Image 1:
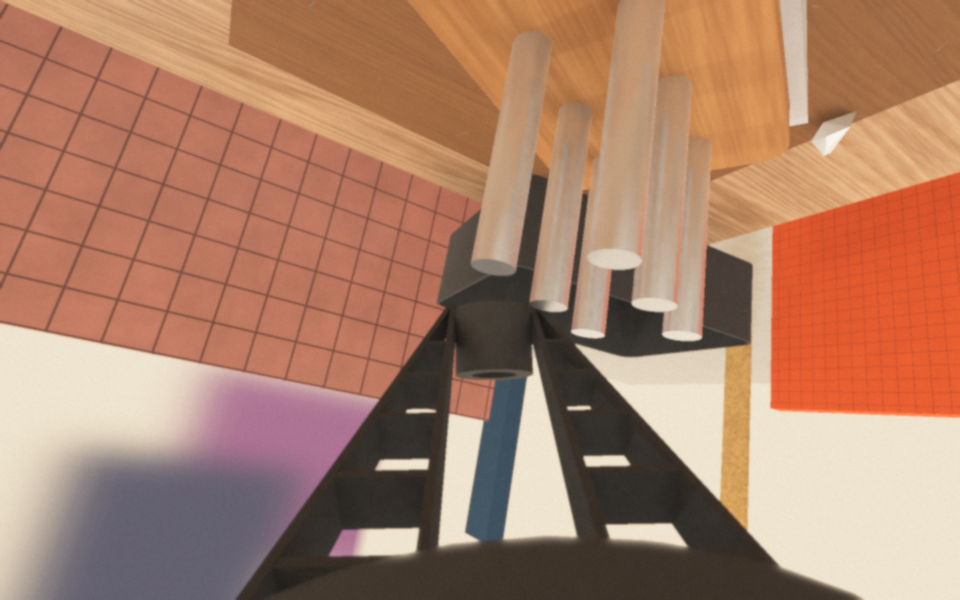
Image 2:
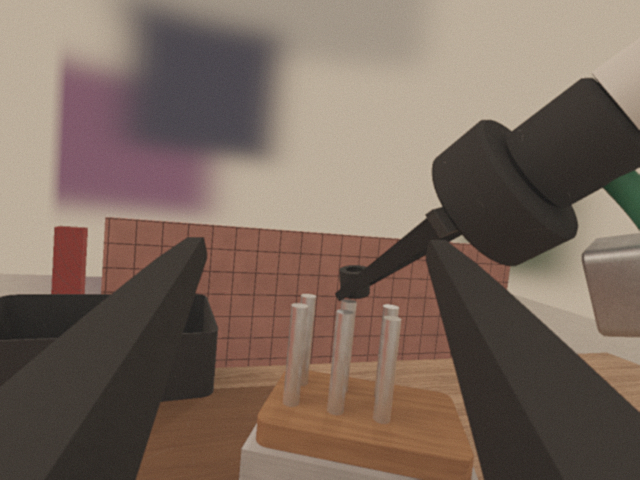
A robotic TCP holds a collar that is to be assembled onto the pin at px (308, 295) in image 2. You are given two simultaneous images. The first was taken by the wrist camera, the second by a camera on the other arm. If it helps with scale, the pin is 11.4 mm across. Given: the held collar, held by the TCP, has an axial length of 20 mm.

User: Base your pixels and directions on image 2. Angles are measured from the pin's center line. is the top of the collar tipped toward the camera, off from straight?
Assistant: yes

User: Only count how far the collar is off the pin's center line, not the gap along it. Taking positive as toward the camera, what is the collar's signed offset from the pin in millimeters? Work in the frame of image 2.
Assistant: -14.1 mm

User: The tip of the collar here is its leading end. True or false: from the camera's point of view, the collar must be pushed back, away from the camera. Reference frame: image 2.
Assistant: False

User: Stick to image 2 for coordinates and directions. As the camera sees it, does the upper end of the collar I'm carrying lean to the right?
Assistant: No

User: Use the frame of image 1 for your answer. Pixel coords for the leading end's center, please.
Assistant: (492, 310)

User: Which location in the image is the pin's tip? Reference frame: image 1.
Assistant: (587, 333)

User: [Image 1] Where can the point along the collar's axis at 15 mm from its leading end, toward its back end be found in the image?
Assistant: (493, 357)

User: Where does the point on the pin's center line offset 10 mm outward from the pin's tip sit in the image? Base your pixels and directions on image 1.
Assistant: (584, 361)

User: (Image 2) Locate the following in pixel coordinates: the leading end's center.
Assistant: (354, 293)

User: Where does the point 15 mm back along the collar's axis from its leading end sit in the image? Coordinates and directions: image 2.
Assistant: (354, 275)

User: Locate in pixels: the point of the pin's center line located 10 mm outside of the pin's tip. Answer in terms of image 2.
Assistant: (309, 283)

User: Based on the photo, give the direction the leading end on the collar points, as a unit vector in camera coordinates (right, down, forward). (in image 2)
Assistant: [0.03, 0.98, 0.21]

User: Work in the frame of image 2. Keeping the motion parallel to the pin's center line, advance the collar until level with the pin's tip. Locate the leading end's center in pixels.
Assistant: (354, 296)

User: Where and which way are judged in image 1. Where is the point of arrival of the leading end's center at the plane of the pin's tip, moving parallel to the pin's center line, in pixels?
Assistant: (493, 303)

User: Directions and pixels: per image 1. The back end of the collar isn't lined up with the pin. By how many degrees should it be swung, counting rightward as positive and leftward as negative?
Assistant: -10.9°

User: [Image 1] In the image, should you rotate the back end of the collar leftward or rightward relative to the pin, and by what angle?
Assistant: Leftward, 10.9°
